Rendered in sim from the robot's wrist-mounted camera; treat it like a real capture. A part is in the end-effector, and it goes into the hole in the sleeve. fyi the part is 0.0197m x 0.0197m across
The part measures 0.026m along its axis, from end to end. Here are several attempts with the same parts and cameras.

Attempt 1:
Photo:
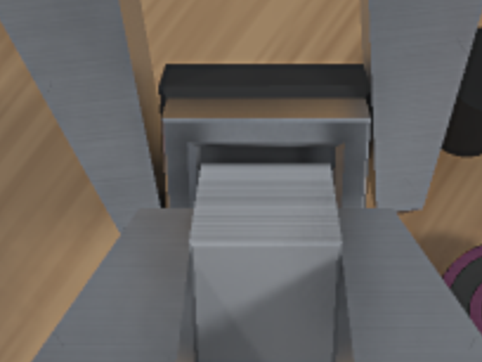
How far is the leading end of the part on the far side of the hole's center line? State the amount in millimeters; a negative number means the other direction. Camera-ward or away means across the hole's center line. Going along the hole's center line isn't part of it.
0
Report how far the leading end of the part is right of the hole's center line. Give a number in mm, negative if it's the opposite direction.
0
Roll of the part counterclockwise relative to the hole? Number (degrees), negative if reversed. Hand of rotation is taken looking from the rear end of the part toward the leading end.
0.0
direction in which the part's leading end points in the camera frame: [0.02, -0.52, 0.85]

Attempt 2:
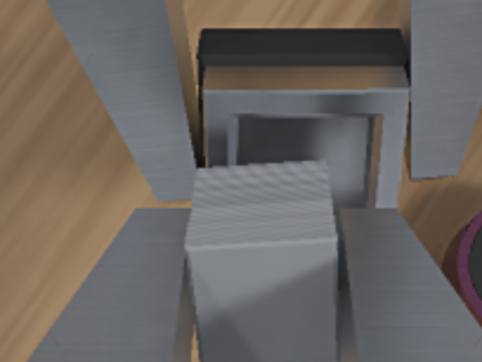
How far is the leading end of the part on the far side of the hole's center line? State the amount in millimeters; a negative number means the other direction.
3
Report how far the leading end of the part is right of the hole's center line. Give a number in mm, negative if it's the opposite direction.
-6
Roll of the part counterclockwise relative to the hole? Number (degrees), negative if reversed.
4.1
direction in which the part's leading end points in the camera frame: [0.02, -0.52, 0.85]

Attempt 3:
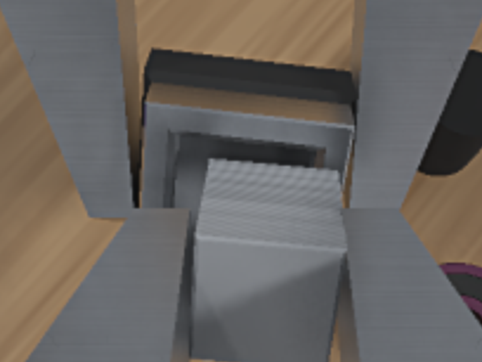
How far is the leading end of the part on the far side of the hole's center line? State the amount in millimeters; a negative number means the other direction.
1
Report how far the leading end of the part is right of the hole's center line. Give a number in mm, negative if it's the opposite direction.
5
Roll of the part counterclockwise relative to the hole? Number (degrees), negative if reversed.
1.7
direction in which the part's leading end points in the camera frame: [0.04, -0.52, 0.85]

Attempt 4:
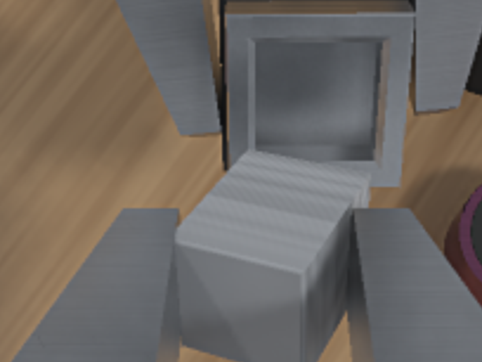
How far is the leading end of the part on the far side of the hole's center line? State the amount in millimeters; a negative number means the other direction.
8
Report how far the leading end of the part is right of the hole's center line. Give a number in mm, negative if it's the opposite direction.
-3
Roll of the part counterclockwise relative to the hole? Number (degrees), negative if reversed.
0.0
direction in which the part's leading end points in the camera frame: [0.42, -0.58, 0.70]

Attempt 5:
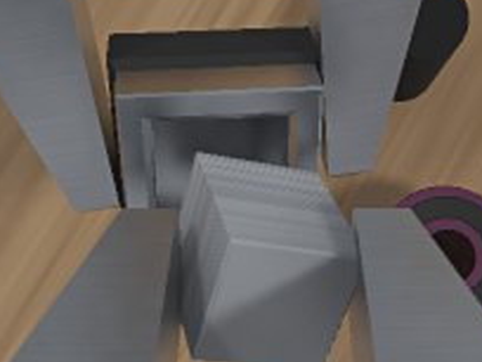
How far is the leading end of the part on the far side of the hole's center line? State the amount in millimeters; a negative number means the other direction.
3
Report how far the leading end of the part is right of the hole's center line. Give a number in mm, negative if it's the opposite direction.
2
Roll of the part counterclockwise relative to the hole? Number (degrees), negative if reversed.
-16.8
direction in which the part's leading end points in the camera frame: [-0.21, -0.56, 0.80]

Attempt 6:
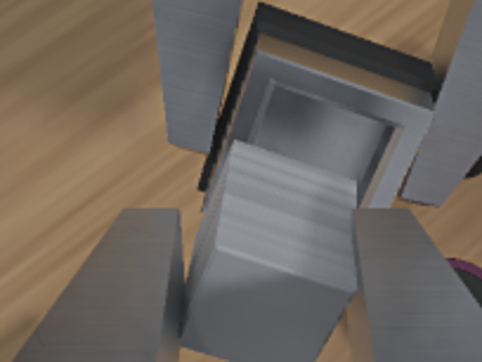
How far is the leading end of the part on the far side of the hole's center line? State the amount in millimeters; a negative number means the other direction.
-1
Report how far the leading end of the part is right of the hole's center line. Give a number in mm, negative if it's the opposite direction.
-6
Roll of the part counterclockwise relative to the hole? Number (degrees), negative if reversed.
-1.3
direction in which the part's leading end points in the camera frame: [0.09, -0.66, 0.75]

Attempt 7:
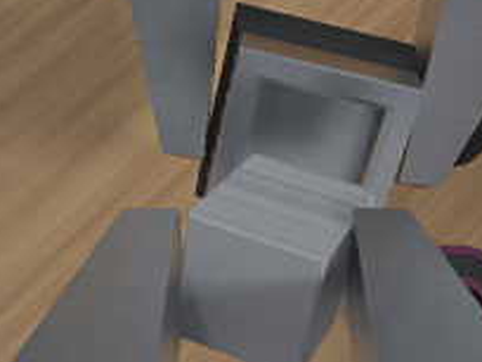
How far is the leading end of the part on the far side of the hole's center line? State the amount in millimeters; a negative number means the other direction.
4
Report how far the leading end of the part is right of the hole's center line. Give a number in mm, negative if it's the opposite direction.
-2
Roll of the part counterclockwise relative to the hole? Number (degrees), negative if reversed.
3.4
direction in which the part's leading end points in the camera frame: [0.36, -0.44, 0.82]

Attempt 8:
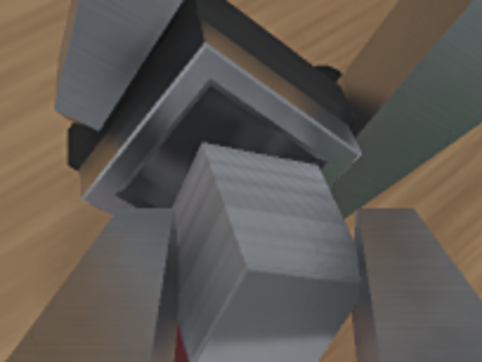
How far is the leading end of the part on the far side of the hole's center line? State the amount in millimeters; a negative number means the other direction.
3
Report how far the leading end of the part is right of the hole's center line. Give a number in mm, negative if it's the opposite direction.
1
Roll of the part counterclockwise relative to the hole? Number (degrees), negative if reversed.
17.4
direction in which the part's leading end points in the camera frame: [-0.25, -0.72, 0.65]
